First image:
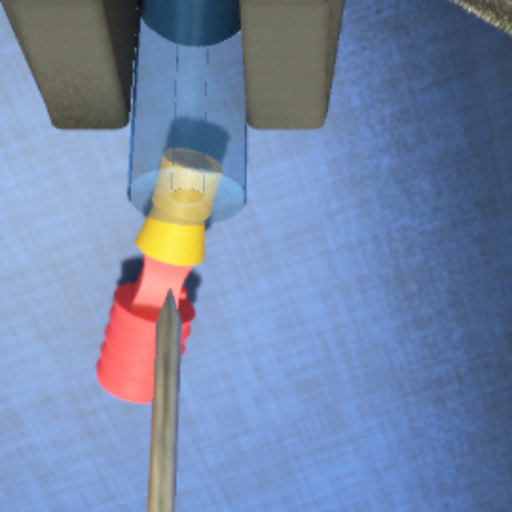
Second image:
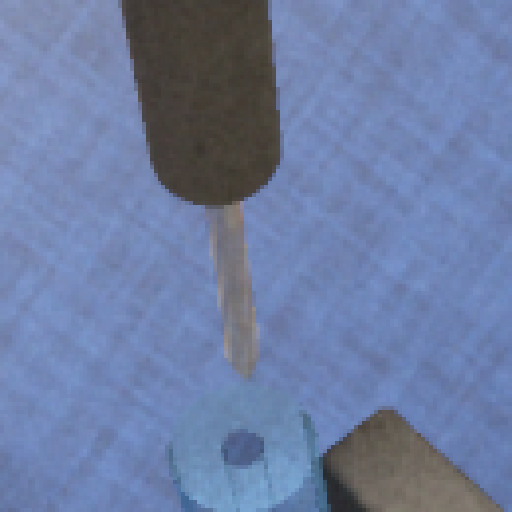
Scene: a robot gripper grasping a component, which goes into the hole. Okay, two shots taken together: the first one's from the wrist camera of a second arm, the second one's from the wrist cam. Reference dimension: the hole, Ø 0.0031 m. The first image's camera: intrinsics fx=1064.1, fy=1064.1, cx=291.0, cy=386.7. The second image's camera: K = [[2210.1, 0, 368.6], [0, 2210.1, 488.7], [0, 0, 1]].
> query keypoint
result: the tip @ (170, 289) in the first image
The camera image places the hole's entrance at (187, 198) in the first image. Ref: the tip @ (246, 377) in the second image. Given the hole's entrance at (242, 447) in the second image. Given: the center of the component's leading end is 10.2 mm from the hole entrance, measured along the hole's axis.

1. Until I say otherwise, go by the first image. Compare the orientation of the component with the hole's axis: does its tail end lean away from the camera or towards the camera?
towards
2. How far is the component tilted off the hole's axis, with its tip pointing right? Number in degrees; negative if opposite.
0
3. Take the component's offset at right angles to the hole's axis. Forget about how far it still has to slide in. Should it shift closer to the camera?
No
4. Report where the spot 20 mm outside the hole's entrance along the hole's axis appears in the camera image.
(180, 391)
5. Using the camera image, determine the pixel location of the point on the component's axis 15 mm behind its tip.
(164, 438)
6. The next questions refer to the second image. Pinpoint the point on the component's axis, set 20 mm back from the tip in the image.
(227, 238)
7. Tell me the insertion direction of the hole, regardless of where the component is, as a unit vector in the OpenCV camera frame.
[0.06, 0.48, 0.88]
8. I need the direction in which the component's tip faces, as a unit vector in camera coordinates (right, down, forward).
[0.01, 0.41, 0.91]
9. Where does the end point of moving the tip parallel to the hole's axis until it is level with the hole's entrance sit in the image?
(261, 446)
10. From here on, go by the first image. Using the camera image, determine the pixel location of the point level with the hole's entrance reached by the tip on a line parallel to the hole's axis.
(174, 193)
